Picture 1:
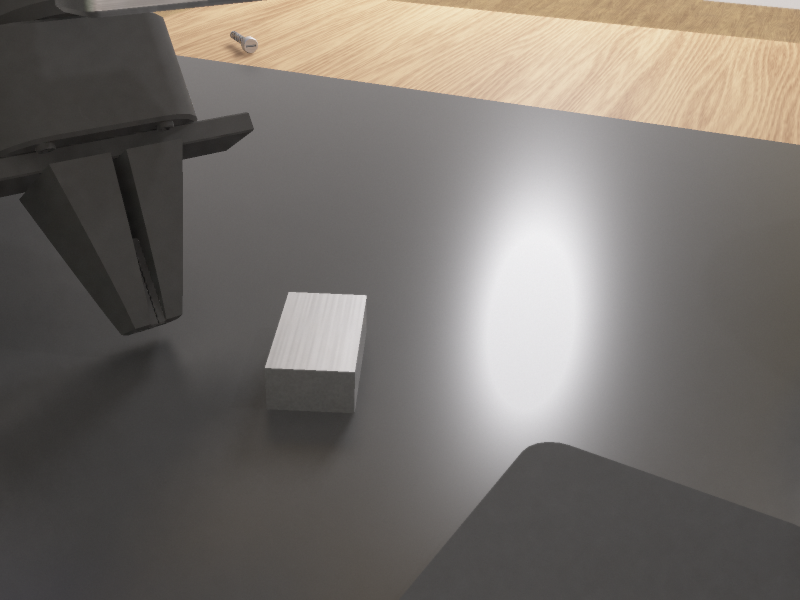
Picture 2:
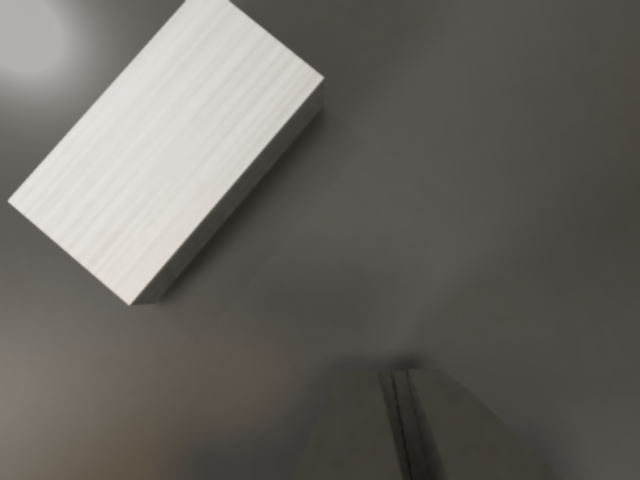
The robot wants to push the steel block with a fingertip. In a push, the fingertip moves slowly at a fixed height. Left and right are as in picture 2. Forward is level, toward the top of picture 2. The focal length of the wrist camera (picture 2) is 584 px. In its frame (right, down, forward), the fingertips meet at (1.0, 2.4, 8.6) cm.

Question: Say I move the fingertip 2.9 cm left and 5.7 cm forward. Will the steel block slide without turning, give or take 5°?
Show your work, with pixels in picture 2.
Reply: The push goes from (389, 400) to (198, 29).
In picture 2, it goes mostly up.
The center of mass is at (178, 149).
The push's line passes right of the center of mass.
Pushing up, right of the center of mass, turns it counterclockwise.
Answer: No.

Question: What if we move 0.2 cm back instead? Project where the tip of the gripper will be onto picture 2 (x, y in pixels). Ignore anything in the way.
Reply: (389, 412)
